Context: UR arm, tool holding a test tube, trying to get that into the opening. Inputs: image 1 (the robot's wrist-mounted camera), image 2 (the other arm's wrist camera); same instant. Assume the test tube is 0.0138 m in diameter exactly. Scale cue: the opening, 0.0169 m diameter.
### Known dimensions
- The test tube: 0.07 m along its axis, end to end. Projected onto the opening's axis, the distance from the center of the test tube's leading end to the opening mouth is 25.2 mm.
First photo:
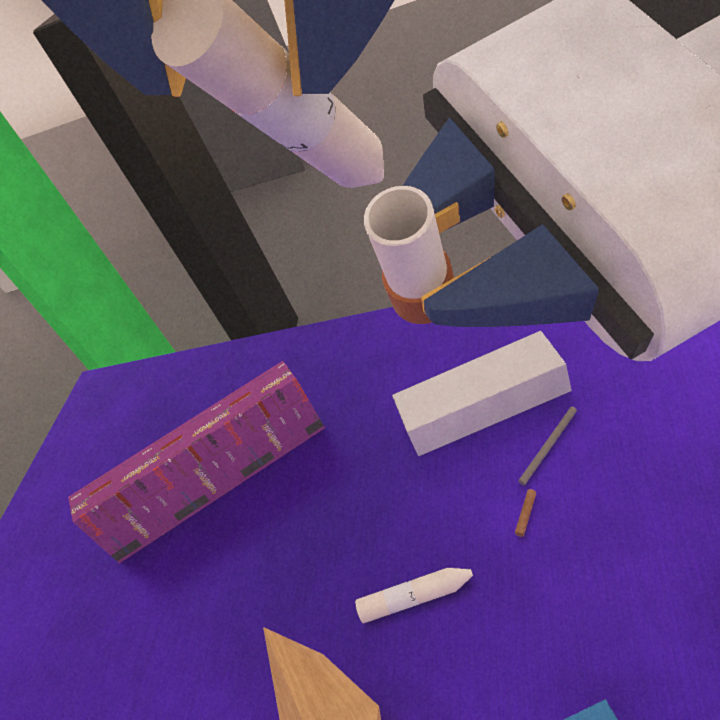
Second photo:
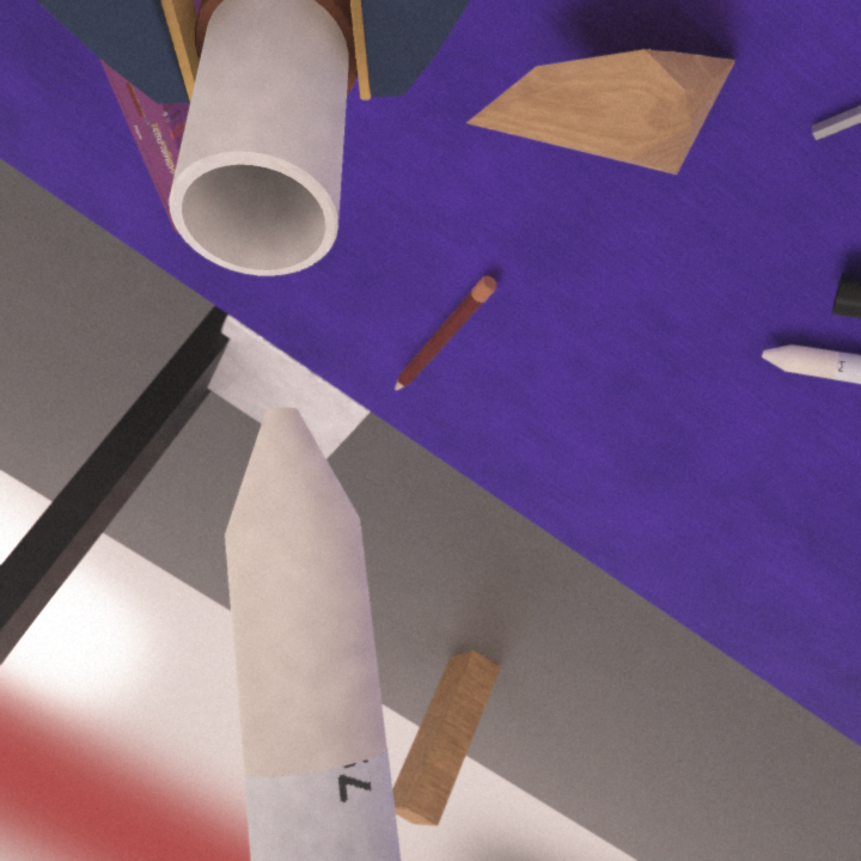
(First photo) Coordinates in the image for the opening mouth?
[397, 214]
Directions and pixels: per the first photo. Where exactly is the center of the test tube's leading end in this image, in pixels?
[377, 176]
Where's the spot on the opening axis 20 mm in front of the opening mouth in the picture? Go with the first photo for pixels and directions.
[383, 170]
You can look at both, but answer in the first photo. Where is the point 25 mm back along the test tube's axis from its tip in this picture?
[328, 136]
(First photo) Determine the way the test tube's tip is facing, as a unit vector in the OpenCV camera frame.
[0.44, 0.09, 0.90]
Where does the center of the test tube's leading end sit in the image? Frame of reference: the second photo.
[281, 411]
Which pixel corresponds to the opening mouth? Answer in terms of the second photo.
[254, 221]
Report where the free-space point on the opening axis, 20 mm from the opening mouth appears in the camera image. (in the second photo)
[235, 356]
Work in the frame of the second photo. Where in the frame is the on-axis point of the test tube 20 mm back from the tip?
[301, 602]
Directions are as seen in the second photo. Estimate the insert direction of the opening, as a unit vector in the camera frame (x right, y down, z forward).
[-0.01, -0.85, 0.52]
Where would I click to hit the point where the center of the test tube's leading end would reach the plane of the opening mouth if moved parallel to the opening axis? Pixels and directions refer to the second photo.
[298, 239]
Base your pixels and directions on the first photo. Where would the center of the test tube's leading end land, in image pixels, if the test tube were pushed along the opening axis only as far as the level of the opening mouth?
[396, 232]
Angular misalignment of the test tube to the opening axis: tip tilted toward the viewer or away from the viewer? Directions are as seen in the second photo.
Toward
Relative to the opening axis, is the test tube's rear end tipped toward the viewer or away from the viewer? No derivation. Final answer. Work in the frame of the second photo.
Away
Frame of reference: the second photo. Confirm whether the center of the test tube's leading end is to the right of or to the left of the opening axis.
Right
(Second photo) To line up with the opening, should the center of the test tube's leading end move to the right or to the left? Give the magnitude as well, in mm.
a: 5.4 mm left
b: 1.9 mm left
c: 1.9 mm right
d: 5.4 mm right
a
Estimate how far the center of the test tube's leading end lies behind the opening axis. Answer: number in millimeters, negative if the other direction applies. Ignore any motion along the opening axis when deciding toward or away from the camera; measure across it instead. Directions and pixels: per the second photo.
1.8
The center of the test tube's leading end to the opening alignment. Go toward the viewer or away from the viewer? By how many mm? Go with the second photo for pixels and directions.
1.8 mm toward
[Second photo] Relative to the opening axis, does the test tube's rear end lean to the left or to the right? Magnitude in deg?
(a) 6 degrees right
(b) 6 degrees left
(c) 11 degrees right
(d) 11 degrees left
c
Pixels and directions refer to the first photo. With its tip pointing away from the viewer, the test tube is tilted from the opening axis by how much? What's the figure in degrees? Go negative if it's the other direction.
12
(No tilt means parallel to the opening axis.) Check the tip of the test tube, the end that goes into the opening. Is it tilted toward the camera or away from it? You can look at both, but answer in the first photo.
Away from it
